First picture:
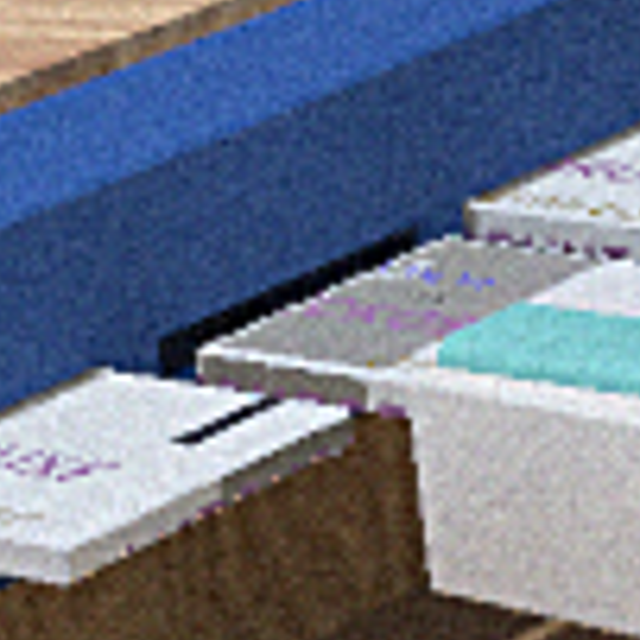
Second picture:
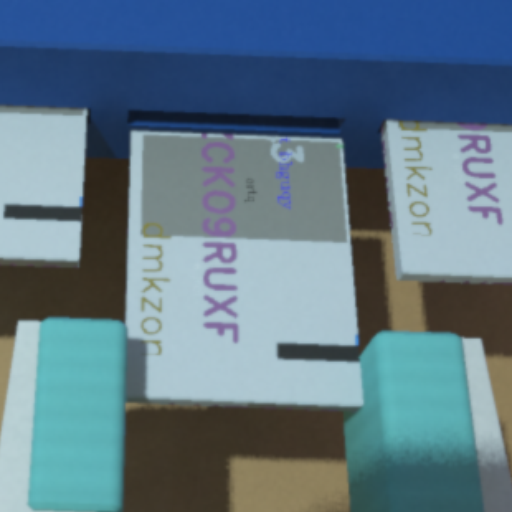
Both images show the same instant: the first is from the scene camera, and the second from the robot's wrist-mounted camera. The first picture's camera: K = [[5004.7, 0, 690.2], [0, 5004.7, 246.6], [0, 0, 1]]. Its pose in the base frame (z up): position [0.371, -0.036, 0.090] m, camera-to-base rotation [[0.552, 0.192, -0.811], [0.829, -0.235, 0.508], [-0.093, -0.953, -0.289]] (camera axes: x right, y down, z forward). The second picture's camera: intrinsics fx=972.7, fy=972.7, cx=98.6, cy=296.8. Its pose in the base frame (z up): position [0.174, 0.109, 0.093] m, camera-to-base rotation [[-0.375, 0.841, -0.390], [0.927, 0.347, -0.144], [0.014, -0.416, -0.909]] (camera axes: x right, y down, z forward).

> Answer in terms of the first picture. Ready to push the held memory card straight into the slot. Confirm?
Yes. It's lined up and straight, so slide it straight in.

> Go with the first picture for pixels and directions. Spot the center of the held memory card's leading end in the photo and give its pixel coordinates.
[323, 308]

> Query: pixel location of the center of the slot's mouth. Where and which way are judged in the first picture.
[295, 301]

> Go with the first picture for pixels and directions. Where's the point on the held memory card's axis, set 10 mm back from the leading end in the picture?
[449, 326]

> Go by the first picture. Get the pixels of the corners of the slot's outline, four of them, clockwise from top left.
[157, 339], [419, 221], [425, 266], [163, 387]

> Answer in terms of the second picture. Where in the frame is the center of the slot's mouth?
[235, 121]

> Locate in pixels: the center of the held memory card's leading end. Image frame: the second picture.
[235, 139]

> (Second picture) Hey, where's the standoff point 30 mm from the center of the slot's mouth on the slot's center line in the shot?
[241, 364]

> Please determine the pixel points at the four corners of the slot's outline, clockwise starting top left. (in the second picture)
[128, 109], [346, 118], [339, 133], [127, 125]

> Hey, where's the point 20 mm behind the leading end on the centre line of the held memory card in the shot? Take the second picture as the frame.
[239, 297]

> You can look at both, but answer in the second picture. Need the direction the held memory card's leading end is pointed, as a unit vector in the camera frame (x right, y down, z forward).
[0.04, -0.91, 0.42]

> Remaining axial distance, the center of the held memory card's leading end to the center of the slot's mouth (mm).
2.3 mm

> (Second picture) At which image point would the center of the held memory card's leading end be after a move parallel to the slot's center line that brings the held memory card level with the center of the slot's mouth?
[234, 122]

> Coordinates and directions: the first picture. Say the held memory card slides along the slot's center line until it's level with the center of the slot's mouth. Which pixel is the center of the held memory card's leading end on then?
[295, 304]
